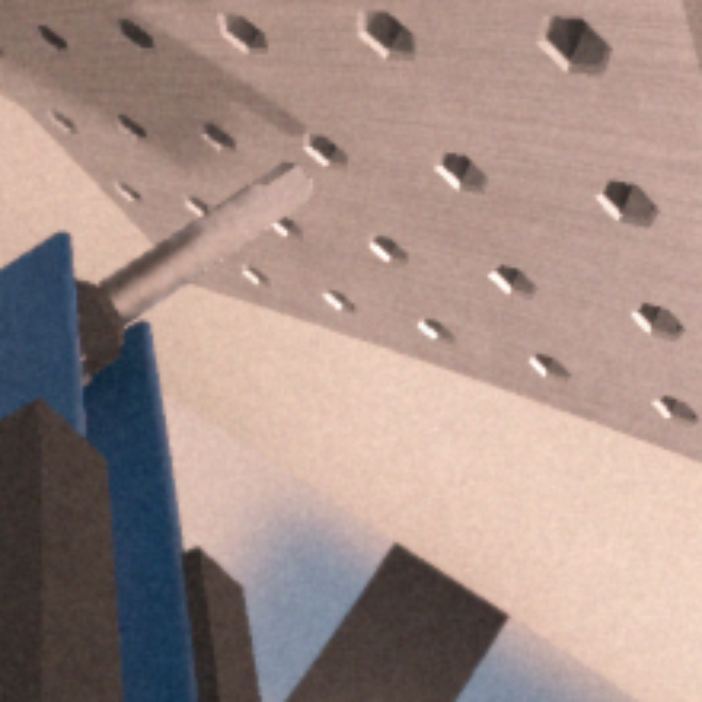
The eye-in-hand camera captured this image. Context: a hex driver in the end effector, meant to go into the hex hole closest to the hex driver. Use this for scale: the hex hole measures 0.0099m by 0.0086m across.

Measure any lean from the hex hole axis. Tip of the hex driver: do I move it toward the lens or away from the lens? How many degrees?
Toward the lens, 11°
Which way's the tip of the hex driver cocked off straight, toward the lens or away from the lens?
Away
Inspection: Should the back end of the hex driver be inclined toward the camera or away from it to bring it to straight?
The back end should be inclined 11° away from the camera.
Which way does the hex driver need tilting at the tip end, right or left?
Left
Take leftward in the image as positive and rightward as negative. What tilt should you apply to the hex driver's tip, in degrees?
19°
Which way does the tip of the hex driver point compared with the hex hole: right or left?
Right
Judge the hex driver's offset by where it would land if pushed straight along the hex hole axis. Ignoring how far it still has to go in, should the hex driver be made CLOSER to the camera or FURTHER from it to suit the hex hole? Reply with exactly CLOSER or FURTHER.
FURTHER
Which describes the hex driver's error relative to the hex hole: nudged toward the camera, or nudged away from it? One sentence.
It's nudged toward the camera.
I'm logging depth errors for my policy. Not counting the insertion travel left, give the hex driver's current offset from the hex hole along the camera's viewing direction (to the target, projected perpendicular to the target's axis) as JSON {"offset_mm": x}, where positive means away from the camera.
{"offset_mm": -2.9}
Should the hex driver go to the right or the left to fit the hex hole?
It should go to the right.
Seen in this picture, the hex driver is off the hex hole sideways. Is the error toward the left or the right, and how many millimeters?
Toward the left, 1.5 mm
